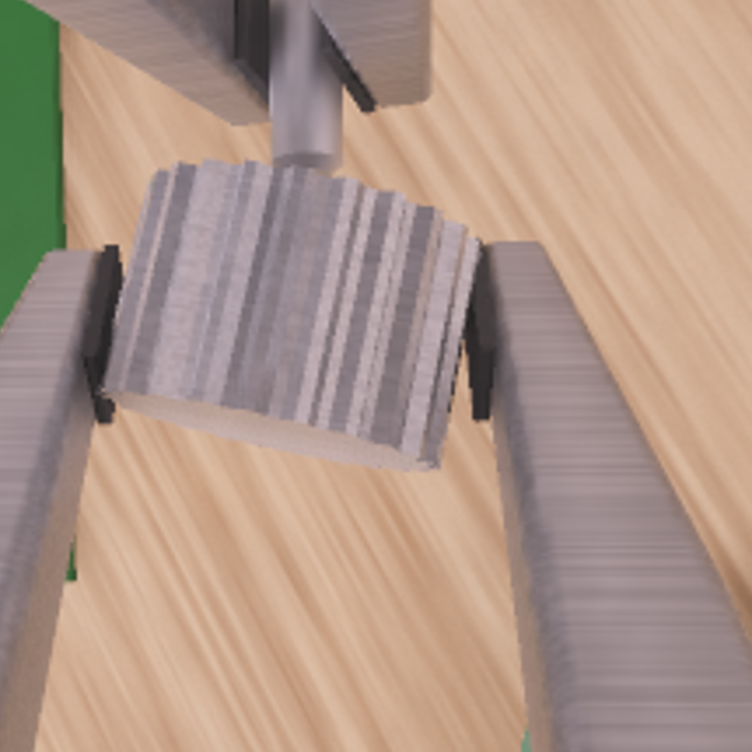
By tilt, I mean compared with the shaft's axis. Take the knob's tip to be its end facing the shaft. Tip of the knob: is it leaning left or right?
Right.

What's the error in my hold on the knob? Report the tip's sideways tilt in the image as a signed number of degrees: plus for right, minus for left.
12°
